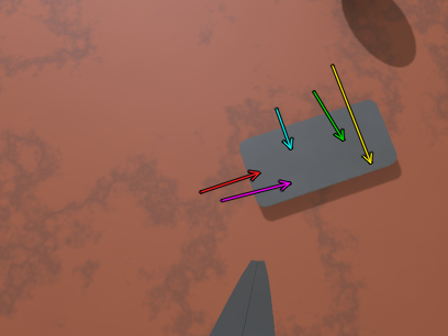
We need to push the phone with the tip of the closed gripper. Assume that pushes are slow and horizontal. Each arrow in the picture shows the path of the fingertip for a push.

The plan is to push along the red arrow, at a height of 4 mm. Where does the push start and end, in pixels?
From (200, 192) to (259, 172)

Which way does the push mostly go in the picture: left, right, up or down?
right

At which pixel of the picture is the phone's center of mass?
(317, 152)

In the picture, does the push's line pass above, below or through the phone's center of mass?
Through it

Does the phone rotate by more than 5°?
No
